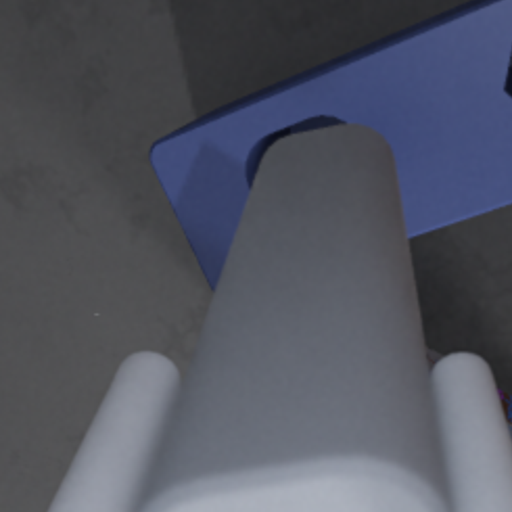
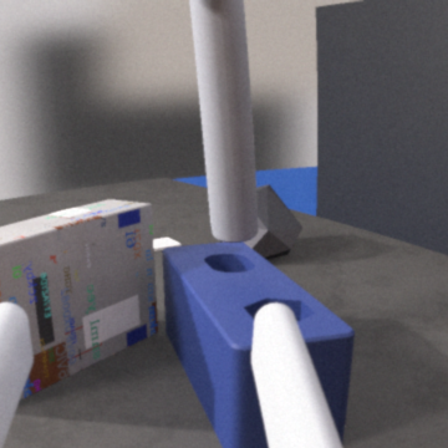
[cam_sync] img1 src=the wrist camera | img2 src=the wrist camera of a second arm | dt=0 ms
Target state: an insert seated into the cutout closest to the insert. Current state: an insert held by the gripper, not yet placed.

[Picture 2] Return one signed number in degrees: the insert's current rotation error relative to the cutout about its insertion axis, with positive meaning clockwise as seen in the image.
11

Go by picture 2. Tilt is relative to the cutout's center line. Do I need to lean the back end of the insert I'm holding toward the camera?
No.

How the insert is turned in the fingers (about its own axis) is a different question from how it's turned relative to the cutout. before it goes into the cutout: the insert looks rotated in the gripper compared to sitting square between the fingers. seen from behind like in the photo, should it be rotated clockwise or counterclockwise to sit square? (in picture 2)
clockwise

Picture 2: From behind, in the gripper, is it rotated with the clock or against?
against

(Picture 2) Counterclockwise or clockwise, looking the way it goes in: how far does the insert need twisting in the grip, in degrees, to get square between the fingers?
clockwise, 11 degrees

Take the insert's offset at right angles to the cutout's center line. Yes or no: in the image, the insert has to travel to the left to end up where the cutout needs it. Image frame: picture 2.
Yes

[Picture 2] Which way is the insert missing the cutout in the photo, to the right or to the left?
It's missing it to the right.

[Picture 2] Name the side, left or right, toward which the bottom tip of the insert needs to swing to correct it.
left

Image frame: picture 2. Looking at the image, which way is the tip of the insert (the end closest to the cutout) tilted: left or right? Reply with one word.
right

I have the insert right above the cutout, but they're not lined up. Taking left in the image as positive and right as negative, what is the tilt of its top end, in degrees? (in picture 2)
3°

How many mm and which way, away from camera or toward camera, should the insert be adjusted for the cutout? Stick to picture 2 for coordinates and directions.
9.1 mm away from the camera.

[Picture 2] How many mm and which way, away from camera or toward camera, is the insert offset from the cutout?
9.1 mm toward the camera.

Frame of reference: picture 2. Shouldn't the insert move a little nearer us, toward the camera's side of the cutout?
No
